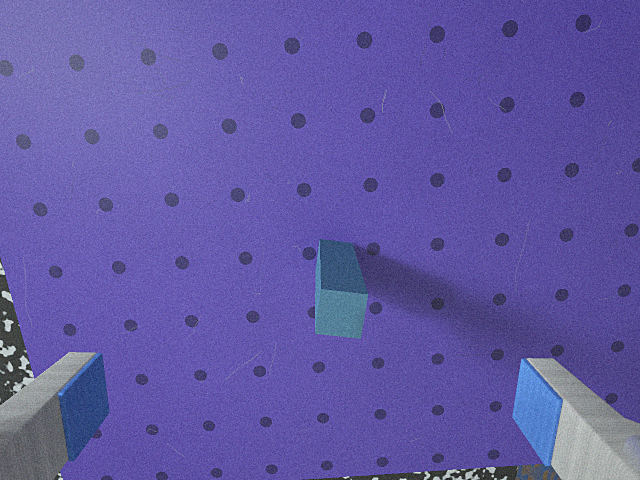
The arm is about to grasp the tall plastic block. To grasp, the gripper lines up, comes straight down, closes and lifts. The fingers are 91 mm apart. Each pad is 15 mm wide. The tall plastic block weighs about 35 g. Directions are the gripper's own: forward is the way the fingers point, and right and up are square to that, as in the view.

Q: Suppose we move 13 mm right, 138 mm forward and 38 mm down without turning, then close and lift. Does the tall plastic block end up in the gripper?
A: Yes

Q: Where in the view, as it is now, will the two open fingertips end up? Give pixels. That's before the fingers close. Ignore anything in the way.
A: (255, 298) and (417, 301)

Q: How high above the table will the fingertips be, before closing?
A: 39 mm

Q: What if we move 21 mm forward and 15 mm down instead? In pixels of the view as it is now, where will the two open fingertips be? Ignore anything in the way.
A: (149, 387) and (474, 391)
